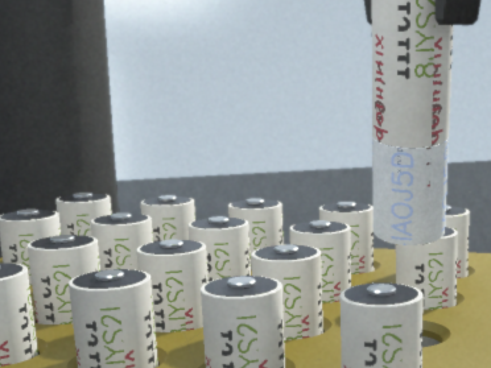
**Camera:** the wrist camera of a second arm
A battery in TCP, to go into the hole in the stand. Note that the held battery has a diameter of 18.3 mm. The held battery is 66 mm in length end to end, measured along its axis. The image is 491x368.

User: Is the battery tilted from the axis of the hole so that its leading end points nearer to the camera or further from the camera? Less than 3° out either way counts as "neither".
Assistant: further
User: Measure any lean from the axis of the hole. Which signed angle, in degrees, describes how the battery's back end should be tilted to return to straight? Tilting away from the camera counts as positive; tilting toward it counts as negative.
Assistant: +12.4°
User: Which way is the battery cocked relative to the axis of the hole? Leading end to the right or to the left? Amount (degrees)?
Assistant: 0.7° left
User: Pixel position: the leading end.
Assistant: (408, 230)
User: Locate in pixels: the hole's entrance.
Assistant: (407, 332)
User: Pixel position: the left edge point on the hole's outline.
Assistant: (370, 332)
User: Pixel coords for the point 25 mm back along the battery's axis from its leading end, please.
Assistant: (410, 136)
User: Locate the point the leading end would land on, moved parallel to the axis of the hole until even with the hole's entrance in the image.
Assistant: (408, 334)
